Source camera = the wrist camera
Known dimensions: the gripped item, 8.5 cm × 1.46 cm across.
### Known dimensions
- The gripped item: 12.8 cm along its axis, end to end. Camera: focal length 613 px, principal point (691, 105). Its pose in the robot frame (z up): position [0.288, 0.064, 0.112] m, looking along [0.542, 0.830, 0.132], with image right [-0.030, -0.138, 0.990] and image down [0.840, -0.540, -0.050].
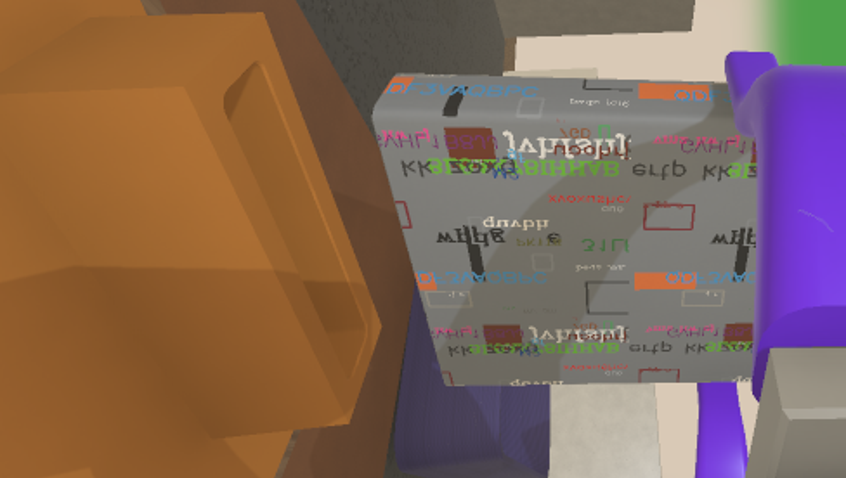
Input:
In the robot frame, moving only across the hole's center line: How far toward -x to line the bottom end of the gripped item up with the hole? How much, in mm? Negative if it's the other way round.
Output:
-2.1
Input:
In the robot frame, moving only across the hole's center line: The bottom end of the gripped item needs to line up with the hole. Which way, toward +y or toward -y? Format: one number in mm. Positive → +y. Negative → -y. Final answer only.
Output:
8.2
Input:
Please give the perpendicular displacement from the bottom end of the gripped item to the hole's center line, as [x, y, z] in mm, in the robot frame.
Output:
[2.1, 8.2, 0.0]
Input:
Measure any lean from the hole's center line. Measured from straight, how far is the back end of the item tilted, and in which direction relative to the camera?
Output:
2°, toward the camera
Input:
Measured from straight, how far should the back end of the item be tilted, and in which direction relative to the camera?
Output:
2°, away from the camera
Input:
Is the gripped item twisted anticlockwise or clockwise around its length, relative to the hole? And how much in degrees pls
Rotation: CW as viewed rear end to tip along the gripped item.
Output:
Anticlockwise, 1 deg
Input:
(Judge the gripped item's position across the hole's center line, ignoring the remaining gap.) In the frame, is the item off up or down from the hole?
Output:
down
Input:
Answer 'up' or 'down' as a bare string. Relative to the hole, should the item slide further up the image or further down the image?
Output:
up
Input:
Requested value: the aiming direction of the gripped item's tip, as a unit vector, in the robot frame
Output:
[-0.03, 0.08, -1.00]
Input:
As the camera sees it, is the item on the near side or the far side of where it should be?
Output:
the near side
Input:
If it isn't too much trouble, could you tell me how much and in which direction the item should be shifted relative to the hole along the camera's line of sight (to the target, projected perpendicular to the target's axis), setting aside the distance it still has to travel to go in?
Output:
7.3 mm away from the camera
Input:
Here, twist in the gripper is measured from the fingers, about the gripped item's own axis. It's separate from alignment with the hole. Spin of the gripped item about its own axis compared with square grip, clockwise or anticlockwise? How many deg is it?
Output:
Anticlockwise, 3 deg
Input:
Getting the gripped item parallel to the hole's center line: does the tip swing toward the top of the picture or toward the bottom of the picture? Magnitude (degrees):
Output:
Down, 5 deg
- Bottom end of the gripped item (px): (424, 250)
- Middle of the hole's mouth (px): (310, 239)
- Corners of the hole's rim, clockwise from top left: (260, 58), (368, 330), (350, 382), (220, 99)
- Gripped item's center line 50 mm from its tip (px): (649, 250)
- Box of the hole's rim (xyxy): [220, 58, 368, 382]
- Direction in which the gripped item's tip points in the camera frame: [-1.00, -0.02, -0.08]
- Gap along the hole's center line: 27.1 mm
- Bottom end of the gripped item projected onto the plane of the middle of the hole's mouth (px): (293, 260)
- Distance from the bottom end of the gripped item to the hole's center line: 8.4 mm
